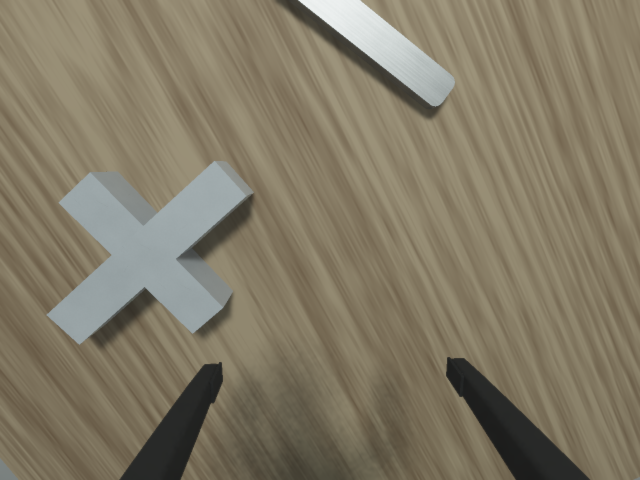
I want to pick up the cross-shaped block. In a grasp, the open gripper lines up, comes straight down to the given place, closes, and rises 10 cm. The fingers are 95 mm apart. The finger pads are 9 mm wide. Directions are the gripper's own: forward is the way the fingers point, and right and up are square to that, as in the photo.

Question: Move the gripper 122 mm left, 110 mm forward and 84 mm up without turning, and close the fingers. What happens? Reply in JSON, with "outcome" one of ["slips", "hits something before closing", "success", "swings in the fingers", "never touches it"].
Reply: {"outcome": "hits something before closing"}

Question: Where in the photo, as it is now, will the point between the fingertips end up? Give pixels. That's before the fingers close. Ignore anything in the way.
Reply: [141, 168]

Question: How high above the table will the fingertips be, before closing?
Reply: 20 mm

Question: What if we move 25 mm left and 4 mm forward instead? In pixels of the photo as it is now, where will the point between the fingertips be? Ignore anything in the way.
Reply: [276, 365]

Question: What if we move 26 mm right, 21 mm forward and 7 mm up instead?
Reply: [386, 330]

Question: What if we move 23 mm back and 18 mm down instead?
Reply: [339, 445]

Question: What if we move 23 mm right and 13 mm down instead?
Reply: [387, 393]

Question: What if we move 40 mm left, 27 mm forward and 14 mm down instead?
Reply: [252, 365]

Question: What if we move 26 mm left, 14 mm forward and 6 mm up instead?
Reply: [275, 340]

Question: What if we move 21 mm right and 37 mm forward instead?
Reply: [369, 329]
